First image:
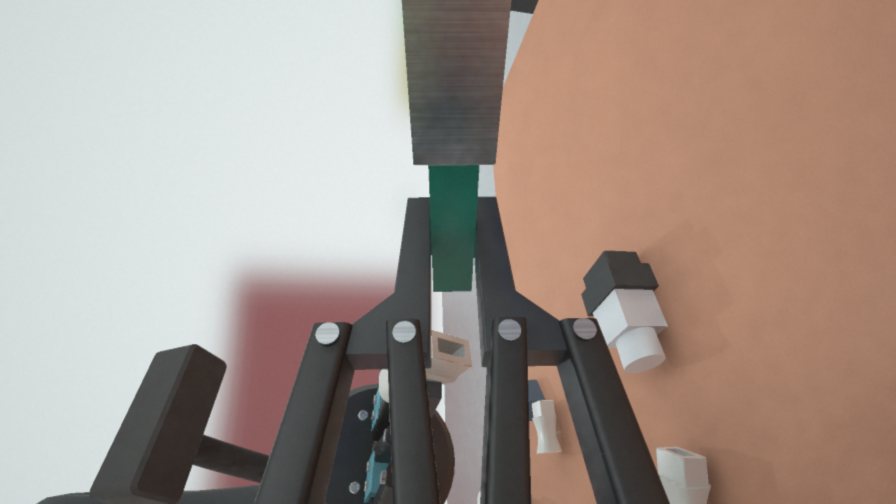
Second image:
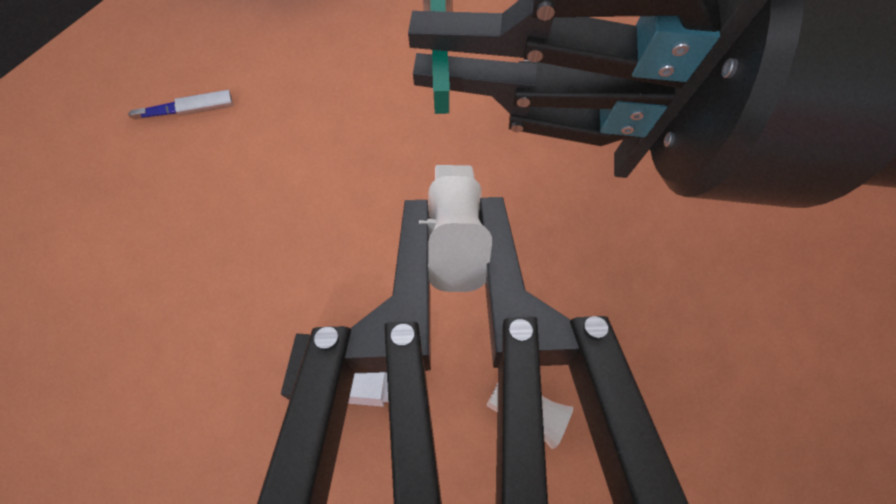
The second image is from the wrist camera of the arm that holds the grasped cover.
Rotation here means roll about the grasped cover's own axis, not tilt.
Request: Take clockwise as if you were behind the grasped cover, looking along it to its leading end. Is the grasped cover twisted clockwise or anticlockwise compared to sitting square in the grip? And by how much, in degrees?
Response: 4° clockwise
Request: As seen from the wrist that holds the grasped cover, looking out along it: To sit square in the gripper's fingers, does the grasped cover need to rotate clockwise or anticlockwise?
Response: anticlockwise
